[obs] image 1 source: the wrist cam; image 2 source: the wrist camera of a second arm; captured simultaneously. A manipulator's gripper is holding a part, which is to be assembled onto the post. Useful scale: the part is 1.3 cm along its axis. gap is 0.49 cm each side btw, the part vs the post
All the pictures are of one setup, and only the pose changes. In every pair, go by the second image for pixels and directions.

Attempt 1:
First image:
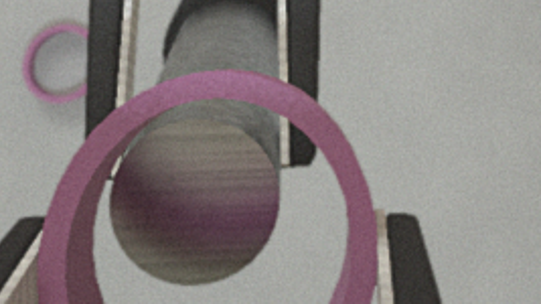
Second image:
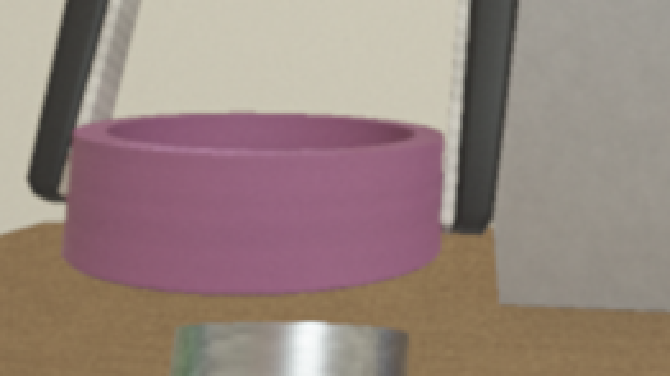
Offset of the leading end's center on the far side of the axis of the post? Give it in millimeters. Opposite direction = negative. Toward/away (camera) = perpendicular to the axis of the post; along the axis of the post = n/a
-0.2

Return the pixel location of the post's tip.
(294, 331)

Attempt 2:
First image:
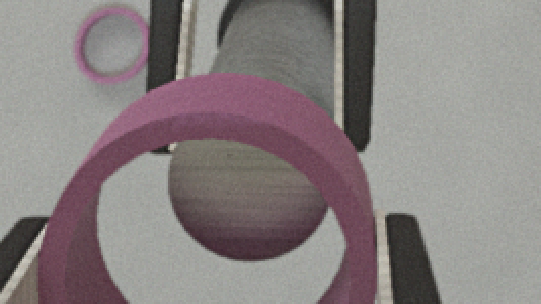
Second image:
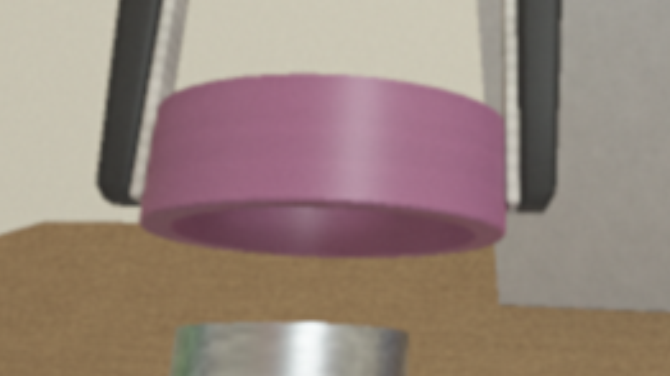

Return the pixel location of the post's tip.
(294, 331)

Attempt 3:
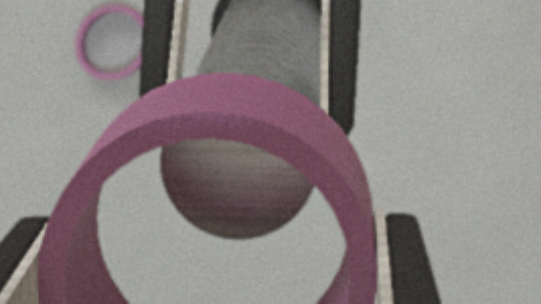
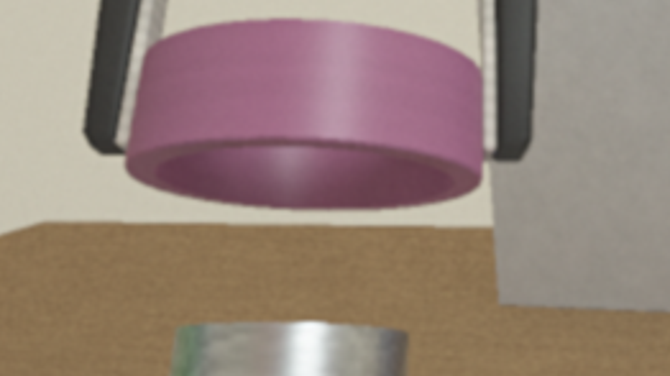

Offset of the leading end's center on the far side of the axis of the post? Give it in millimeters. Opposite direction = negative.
0.0

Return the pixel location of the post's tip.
(294, 331)

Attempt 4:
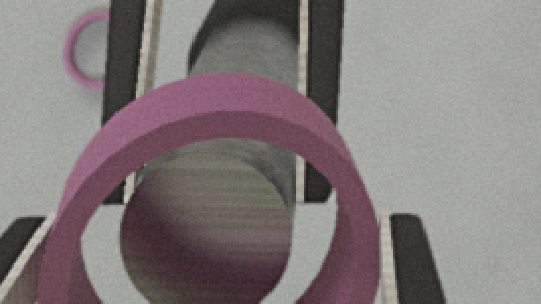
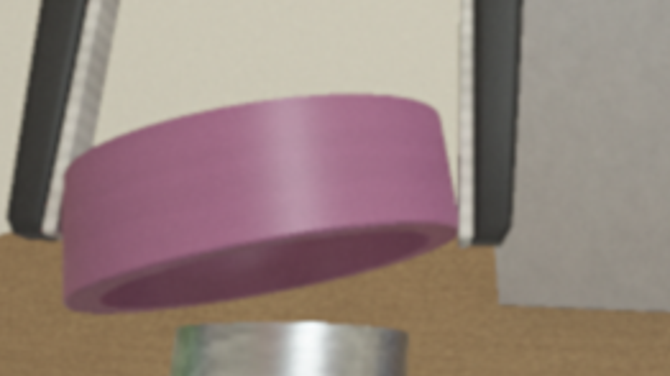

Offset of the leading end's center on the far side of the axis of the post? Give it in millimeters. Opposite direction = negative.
-5.7

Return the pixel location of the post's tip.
(294, 331)

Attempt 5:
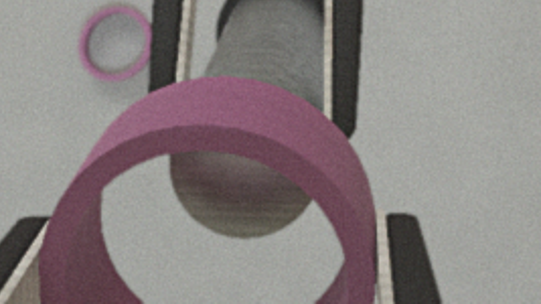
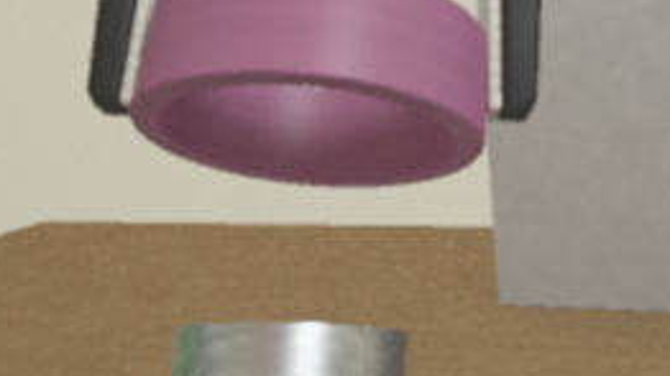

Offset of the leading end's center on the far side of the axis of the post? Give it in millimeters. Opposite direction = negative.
-2.7

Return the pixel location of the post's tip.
(294, 331)

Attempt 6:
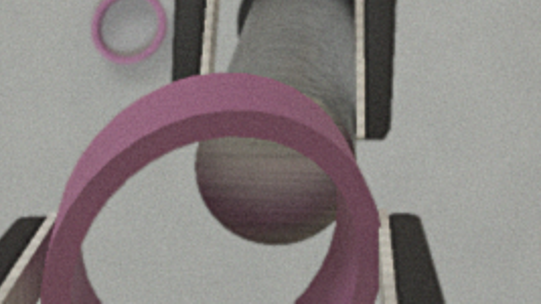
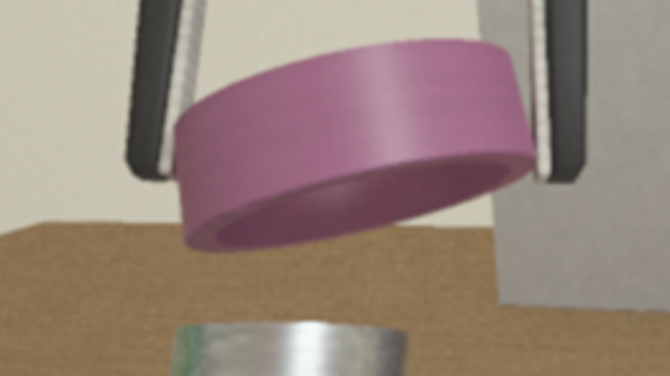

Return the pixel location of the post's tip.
(294, 331)
